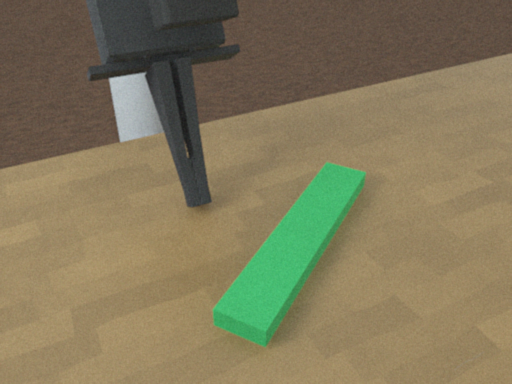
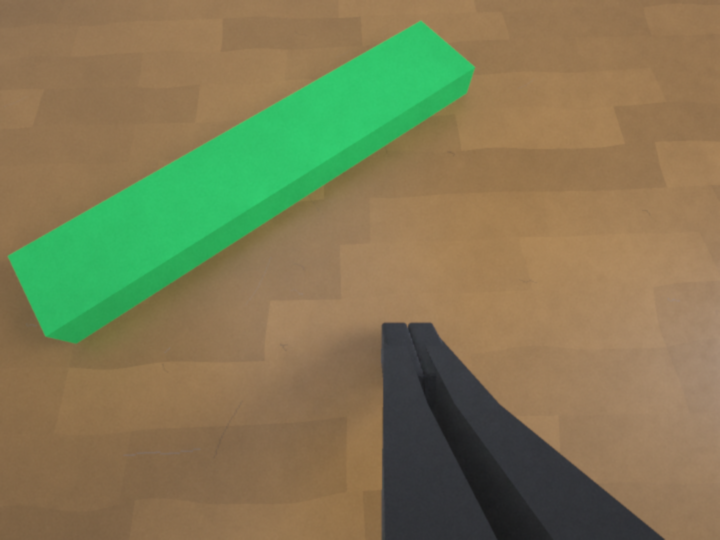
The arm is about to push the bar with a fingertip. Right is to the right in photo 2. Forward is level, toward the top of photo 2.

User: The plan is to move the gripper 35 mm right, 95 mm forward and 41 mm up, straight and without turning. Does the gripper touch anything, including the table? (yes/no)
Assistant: no

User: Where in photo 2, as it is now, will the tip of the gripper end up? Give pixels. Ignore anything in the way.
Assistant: (519, 22)
